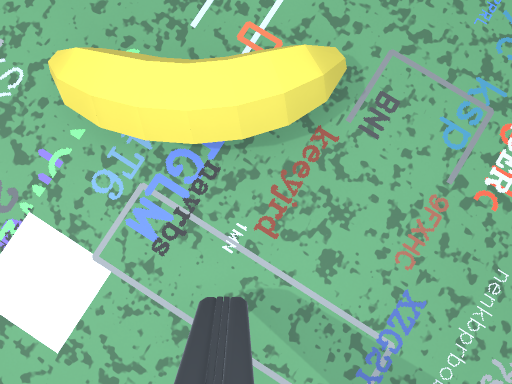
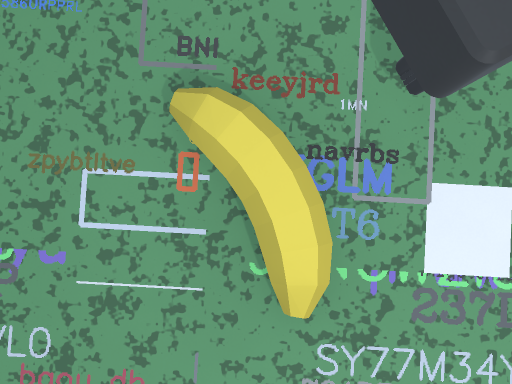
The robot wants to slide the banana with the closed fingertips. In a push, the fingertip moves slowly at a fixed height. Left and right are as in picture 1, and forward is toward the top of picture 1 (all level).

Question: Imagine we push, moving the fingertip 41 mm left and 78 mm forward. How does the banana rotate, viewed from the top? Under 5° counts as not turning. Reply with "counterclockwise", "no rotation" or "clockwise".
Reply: clockwise
